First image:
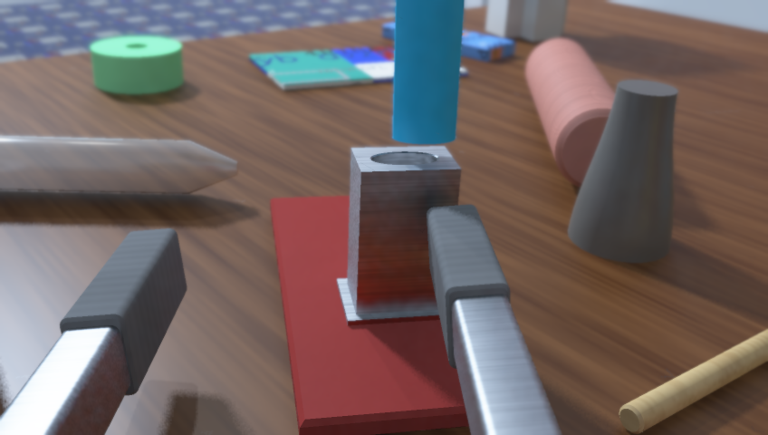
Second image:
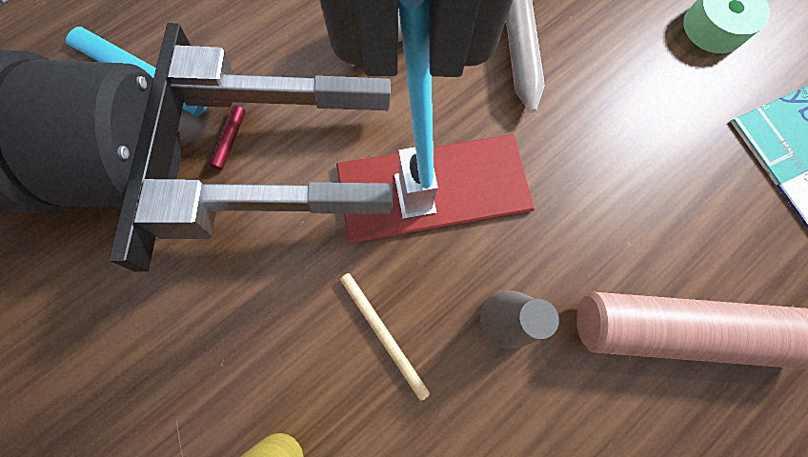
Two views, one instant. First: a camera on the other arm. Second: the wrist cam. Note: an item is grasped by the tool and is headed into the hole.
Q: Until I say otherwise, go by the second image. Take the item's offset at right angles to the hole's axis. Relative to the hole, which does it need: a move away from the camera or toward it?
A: away

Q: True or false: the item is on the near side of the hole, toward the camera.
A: True

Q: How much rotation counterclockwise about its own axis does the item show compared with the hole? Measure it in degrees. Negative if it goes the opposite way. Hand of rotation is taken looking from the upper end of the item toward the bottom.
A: -11

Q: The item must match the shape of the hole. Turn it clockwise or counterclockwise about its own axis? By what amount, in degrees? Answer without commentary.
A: 11 deg counterclockwise
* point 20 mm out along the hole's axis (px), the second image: [420, 147]

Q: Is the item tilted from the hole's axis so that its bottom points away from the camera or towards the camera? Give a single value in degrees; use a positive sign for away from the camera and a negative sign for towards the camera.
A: -1

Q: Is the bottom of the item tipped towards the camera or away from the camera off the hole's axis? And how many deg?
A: 1 deg towards
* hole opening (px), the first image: [404, 158]
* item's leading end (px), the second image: [426, 174]
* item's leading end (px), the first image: [424, 138]
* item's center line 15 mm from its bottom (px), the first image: [427, 66]
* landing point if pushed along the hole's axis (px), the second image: [425, 177]
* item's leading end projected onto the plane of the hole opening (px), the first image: [422, 153]
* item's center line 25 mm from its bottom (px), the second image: [424, 145]
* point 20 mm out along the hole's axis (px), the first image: [410, 58]
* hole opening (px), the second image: [418, 168]
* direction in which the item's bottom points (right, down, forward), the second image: [0.09, 0.27, 0.96]

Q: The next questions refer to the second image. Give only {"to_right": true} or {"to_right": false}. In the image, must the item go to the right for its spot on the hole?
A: {"to_right": false}

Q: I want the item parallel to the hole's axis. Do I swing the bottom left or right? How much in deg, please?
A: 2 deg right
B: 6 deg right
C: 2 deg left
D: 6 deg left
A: D

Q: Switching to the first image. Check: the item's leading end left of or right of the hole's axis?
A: right

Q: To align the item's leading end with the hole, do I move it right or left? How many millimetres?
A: 4 mm left
